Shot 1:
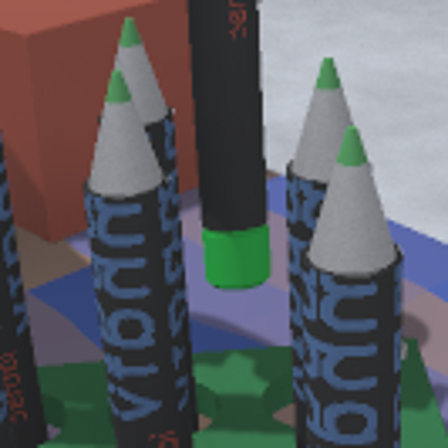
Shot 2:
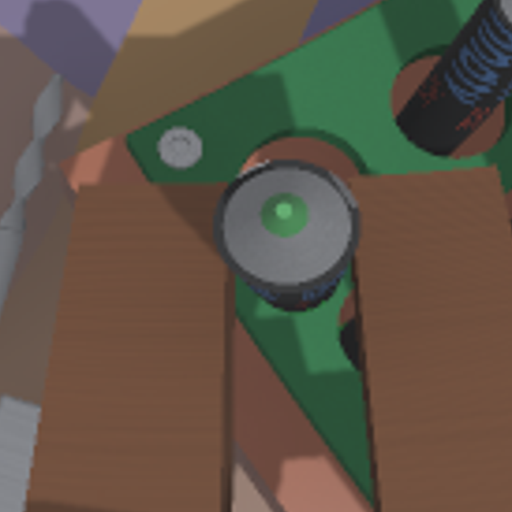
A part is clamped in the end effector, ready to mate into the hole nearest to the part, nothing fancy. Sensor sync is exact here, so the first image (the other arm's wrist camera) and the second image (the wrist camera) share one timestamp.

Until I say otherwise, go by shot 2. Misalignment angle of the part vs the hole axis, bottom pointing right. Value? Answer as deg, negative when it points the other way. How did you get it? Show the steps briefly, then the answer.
Bottom at [296, 274]
50 mm back along its center line: [292, 252]
If it were straight, that would be at [356, 209]
The difference has a component of 64.4 px left
At about 10.65 px/mm, that's 64.4 / 10.65 = 6.0 mm
Its tail end leans asin(6.0 / 50) = 7° that way, so its bottom points right
Final answer: +7

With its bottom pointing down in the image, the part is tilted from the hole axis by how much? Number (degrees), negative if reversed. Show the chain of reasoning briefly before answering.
Bottom at [296, 274]
50 mm back along its center line: [292, 252]
If it were straight, that would be at [356, 209]
The difference has a component of 42.3 px down in the image
At about 9.59 px/mm, that's 42.3 / 9.59 = 4.4 mm
Its tail end leans asin(4.4 / 50) = 5° that way, so its bottom points up in the image
Final answer: -5

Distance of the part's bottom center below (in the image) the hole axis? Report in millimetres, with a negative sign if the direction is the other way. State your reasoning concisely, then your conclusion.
Bottom at [296, 274], hole at [305, 186]
Gap along the axis ≈ 16.1 mm
Pushed straight in, it lands at [282, 289]
Its miss has a component of 102.8 px down in the image
Scale that way ≈ 6.69 px/mm
Offset = 102.8 / 6.69 = 15.4 mm
Final answer: +15.4

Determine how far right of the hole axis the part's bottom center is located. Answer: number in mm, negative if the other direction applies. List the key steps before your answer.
Bottom at [296, 274], hole at [305, 186]
Gap along the axis ≈ 16.1 mm
Pushed straight in, it lands at [282, 289]
Its miss has a component of 23.1 px left
Scale that way ≈ 7.45 px/mm
Offset = 23.1 / 7.45 = 3.1 mm
Final answer: -3.1
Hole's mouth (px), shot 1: [318, 396]
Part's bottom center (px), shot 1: [239, 281]
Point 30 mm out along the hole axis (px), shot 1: [313, 225]
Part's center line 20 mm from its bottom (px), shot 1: [231, 159]
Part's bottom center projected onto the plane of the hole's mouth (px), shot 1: [244, 367]

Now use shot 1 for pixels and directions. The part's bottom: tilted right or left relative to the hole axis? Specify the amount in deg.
1° right

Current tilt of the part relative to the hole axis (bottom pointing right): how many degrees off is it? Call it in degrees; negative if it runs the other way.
+1

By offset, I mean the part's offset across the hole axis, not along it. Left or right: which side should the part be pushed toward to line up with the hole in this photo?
right

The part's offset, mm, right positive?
-11.9 mm

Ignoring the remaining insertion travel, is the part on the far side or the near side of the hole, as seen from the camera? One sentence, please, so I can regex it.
It is on the far side.
